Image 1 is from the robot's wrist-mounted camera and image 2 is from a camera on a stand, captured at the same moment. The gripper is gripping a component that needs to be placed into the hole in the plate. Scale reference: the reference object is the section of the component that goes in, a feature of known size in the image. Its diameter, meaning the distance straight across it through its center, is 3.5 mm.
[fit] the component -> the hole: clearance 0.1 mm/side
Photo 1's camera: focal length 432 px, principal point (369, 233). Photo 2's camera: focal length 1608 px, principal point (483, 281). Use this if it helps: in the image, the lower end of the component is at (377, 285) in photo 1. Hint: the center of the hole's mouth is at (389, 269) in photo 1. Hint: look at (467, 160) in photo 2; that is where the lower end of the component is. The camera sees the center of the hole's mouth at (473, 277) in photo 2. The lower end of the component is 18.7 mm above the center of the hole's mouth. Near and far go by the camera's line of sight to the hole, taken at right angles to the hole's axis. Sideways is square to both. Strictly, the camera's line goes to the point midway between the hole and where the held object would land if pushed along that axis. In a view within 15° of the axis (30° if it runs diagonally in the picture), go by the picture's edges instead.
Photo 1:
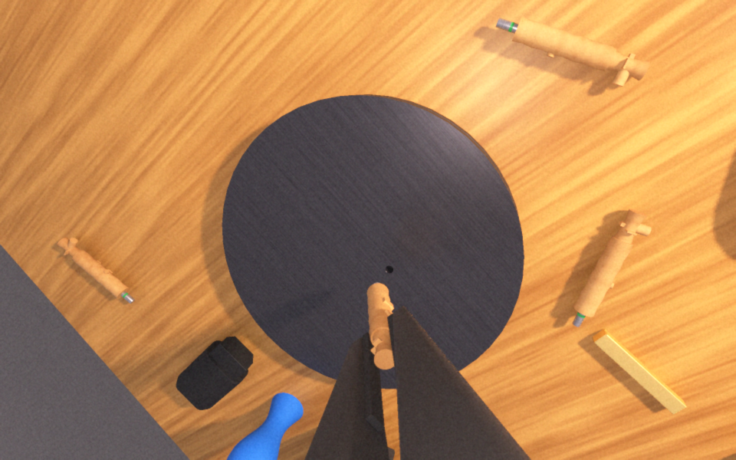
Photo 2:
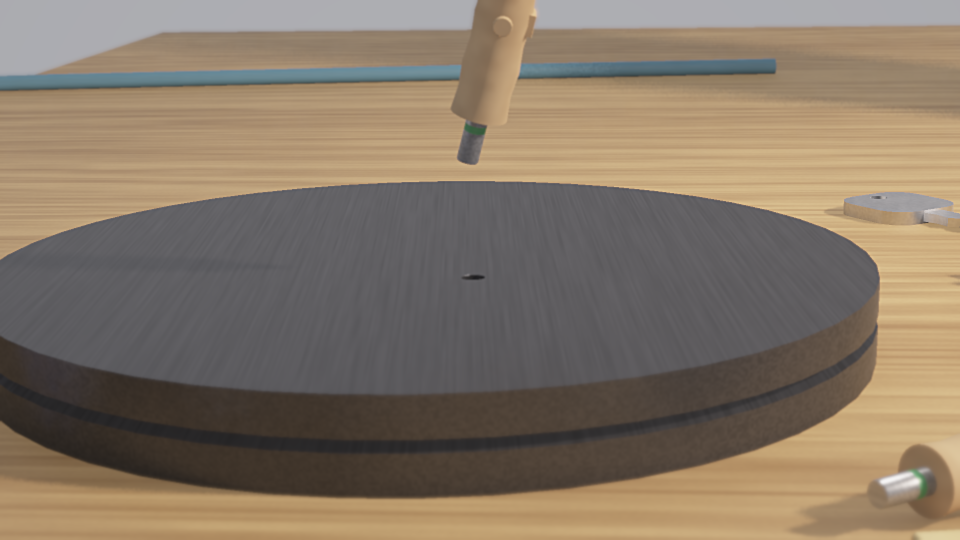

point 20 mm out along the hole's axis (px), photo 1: (378, 287)
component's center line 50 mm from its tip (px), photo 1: (384, 347)
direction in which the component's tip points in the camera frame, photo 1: [-0.03, -0.28, 0.96]
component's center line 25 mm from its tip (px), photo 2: (504, 9)
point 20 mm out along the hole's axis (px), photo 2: (470, 153)
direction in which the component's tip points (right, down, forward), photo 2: [-0.23, 0.89, 0.39]
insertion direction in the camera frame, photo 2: [0.02, 0.97, 0.24]
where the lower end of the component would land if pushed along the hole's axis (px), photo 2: (469, 275)
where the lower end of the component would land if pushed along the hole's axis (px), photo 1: (386, 268)
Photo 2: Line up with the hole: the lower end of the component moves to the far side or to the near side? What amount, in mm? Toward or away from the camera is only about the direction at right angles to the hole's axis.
near side, 1 mm
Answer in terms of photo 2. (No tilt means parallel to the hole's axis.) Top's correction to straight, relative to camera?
10° away from the camera.
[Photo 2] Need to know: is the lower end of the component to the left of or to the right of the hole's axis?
left
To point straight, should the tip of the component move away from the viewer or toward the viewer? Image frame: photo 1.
toward
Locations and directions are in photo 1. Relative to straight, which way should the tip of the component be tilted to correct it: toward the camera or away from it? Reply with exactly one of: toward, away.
toward
